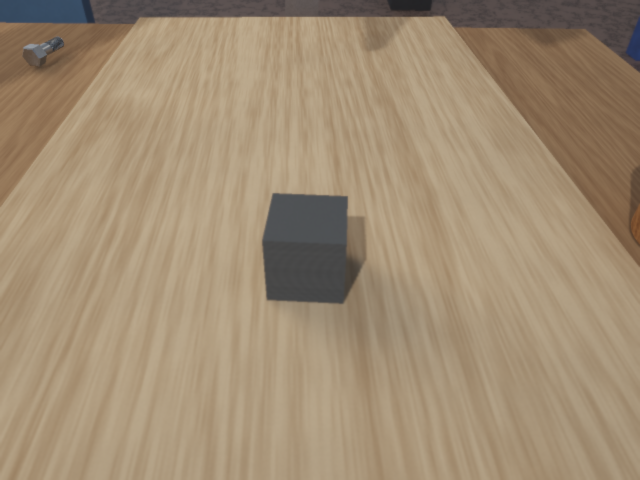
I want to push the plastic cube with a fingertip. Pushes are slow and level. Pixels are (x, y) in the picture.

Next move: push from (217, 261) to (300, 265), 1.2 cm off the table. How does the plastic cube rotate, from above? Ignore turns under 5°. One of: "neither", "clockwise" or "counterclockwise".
counterclockwise
